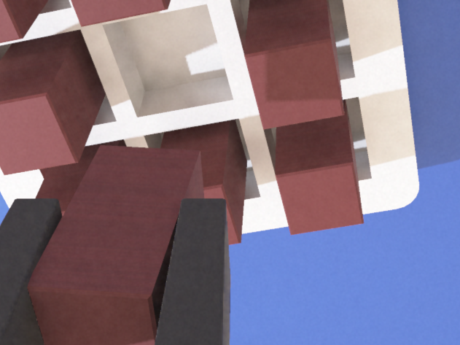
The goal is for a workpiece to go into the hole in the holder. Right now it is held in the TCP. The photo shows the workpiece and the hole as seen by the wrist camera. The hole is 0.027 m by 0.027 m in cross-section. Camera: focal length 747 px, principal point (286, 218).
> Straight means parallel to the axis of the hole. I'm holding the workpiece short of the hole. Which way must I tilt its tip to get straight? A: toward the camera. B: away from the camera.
B

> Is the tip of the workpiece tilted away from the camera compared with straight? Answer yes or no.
no

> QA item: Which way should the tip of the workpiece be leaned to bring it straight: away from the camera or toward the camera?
The tip should be leaned 3° away from the camera.

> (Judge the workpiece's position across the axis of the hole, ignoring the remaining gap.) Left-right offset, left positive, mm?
-3.8 mm

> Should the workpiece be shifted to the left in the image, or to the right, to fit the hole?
It should be shifted to the left.

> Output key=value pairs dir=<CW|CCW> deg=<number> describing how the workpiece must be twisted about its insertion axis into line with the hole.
dir=CCW deg=12

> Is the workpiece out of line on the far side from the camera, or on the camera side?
On the camera side, 1.3 mm.

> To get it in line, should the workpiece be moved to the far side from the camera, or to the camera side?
To the far side from the camera, 1.3 mm.

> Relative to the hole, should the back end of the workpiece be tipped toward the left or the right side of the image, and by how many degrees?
Toward the right side, 5 degrees

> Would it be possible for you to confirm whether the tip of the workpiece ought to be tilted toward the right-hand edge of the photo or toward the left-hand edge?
It ought to be tilted toward the left-hand edge.
